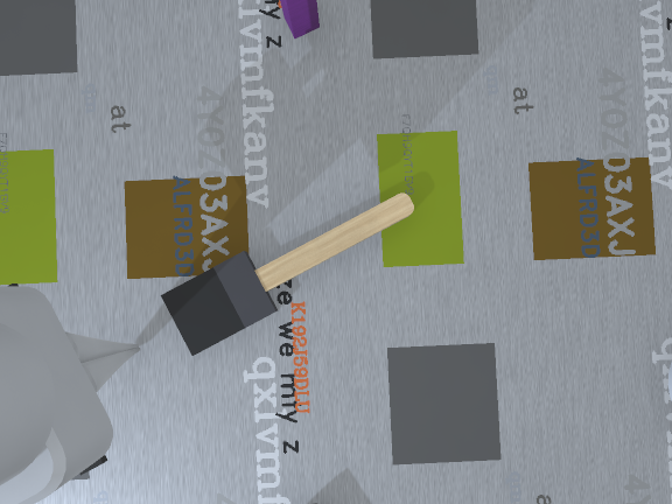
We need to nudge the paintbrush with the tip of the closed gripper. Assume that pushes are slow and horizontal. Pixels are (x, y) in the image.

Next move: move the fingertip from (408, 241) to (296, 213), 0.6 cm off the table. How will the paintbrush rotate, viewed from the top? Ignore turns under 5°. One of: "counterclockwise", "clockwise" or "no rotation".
counterclockwise

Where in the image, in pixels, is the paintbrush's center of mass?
(267, 277)

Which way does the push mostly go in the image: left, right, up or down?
left
